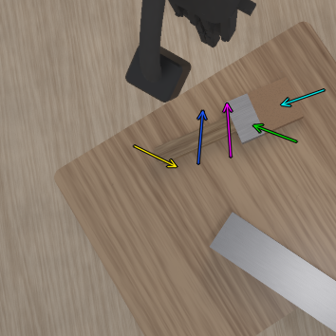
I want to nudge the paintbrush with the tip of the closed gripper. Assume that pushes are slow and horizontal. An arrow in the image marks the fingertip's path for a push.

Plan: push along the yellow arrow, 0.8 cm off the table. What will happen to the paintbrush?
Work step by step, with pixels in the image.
The push goes from (134, 146) to (176, 166).
In the image, it goes mostly right.
The center of mass is at (238, 121).
The push's line passes below the center of mass.
Pushing right, below the center of mass, turns it counterclockwise.
Answer: It slides, and turns counterclockwise by about 15° (seen from above).
